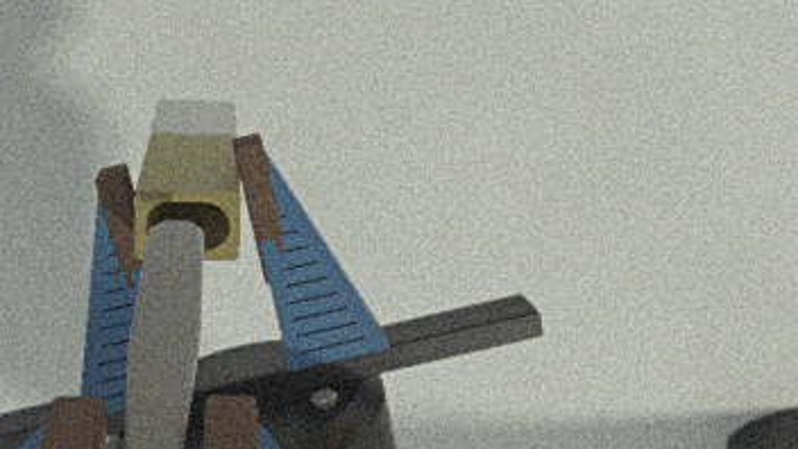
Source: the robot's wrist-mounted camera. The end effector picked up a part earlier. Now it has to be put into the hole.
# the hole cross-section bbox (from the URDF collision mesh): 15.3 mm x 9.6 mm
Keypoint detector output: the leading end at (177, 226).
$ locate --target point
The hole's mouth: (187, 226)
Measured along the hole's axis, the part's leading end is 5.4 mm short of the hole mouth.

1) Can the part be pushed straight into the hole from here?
Yes. It's lined up and straight, so guide it straight in.
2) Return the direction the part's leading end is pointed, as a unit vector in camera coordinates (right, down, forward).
[-0.08, -0.38, 0.92]
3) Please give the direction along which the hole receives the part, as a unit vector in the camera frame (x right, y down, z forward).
[-0.07, -0.38, 0.92]
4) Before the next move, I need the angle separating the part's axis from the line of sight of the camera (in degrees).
22°
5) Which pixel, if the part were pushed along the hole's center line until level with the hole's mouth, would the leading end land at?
(178, 215)
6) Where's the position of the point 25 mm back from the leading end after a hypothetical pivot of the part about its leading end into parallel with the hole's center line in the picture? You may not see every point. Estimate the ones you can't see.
(169, 290)
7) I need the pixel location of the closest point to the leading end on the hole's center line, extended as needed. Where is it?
(186, 238)
